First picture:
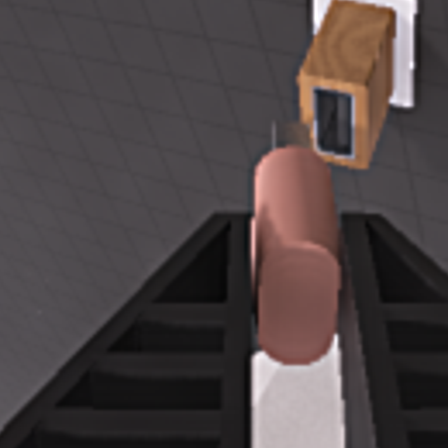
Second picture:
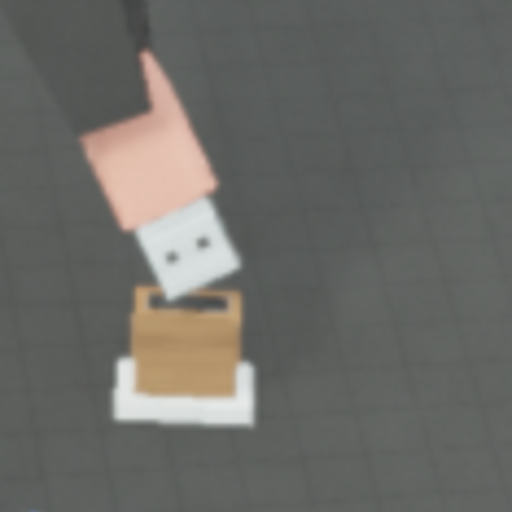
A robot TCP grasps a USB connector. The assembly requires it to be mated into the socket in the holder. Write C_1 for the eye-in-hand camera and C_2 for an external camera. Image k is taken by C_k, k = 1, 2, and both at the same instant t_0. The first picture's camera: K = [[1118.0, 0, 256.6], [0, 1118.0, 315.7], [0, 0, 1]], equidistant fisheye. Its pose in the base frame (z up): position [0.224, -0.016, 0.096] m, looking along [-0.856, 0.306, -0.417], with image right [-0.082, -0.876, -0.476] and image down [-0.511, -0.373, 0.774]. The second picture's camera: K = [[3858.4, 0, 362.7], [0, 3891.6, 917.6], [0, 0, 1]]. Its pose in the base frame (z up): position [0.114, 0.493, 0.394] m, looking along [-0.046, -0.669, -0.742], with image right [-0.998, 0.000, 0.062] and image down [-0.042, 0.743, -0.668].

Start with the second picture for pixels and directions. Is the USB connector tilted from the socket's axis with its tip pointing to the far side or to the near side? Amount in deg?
21 degrees to the near side
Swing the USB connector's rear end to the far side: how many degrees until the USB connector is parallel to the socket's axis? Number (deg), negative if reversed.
-21
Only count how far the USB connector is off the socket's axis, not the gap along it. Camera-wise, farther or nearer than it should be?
Nearer
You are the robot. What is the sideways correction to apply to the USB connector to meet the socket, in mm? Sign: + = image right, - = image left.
-3 mm
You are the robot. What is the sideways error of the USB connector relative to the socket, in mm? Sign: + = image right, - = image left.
+3 mm
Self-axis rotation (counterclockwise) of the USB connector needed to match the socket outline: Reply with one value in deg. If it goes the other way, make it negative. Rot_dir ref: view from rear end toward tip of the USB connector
2
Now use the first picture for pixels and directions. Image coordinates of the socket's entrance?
[334, 123]
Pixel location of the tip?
[289, 166]
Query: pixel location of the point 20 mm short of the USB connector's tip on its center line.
[293, 238]
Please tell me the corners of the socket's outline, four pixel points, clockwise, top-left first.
[314, 87], [351, 94], [353, 157], [318, 150]
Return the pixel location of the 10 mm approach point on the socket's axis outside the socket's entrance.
[311, 184]
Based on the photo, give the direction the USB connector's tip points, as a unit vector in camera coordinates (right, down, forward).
[0.00, -0.51, 0.86]
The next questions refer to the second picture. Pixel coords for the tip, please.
[205, 282]
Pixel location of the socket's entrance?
[187, 303]
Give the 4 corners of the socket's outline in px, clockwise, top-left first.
[148, 293], [227, 297], [227, 312], [147, 308]
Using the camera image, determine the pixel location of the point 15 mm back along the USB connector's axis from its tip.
[162, 191]
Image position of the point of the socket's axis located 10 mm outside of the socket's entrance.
[190, 244]
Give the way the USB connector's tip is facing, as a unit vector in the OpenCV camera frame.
[0.42, 0.86, 0.28]
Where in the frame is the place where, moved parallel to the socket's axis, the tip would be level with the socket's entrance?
[204, 317]
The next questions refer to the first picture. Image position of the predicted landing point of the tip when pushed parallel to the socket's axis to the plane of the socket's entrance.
[303, 130]
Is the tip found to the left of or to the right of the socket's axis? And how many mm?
3 mm left
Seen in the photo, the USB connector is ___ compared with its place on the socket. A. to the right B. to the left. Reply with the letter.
B
